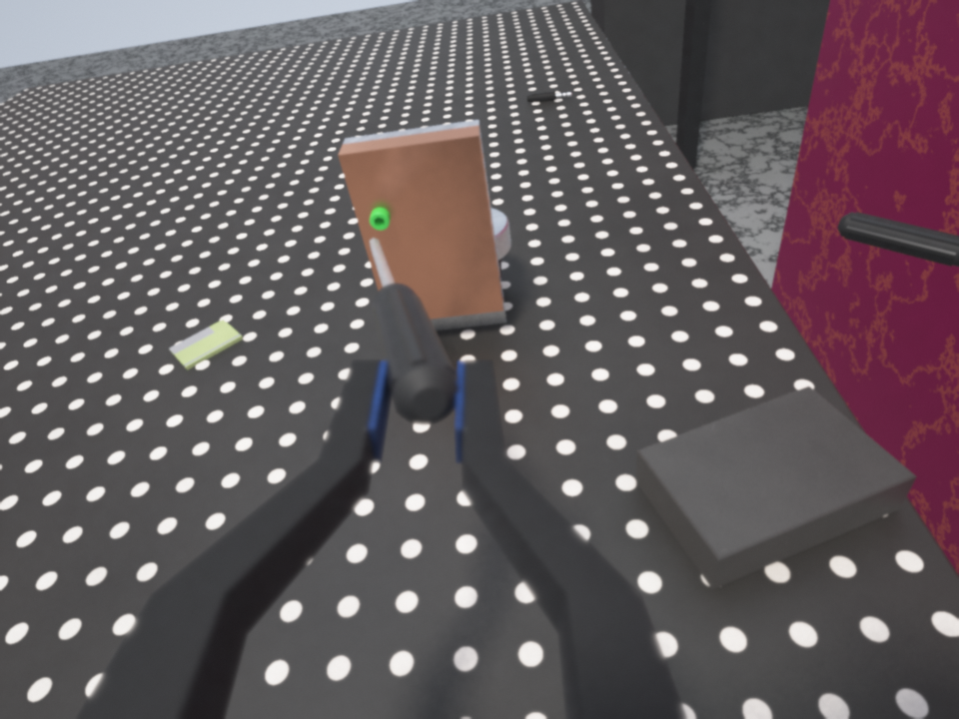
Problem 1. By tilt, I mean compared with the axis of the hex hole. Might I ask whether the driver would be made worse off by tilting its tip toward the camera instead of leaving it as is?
No

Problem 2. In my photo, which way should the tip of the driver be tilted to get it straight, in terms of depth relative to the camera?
Toward the camera

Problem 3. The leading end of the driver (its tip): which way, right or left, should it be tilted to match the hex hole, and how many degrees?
Right, 7°

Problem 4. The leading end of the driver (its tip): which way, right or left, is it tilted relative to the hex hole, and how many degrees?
Left, 7°

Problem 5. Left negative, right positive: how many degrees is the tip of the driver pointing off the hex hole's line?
-7°
